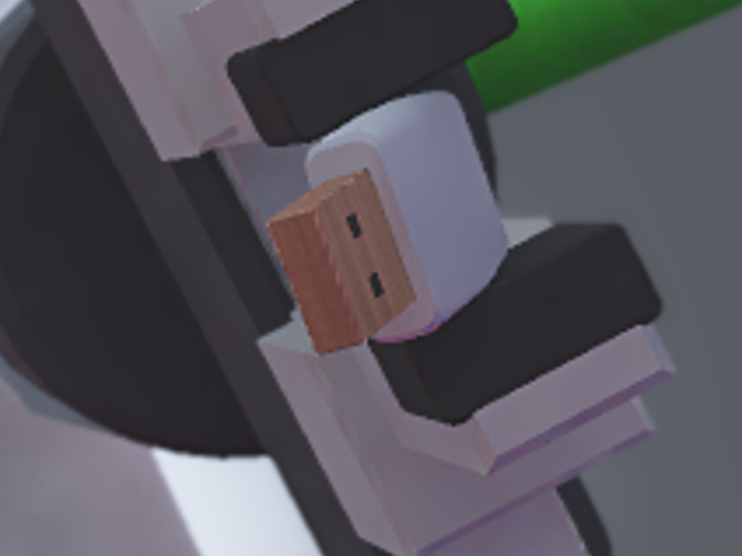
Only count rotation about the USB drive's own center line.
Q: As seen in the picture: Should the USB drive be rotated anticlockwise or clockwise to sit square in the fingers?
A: Anticlockwise
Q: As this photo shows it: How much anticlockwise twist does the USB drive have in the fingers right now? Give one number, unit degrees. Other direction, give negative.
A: -7.9
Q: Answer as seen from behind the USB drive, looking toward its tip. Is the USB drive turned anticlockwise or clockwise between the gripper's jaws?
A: Anticlockwise
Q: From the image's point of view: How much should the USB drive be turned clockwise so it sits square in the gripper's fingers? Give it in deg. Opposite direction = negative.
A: -7.9
